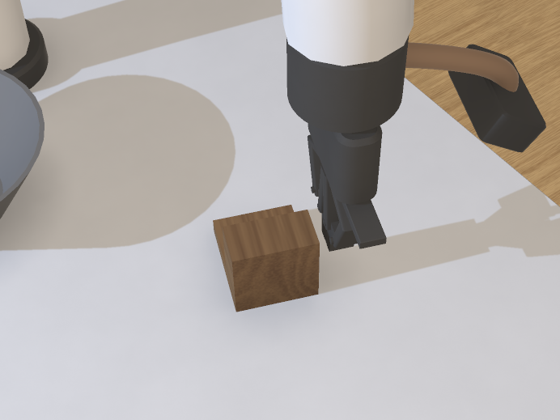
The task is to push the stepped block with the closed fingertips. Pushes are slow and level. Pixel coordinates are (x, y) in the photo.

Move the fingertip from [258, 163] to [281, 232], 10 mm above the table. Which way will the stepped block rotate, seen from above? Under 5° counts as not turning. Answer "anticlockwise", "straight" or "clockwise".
clockwise
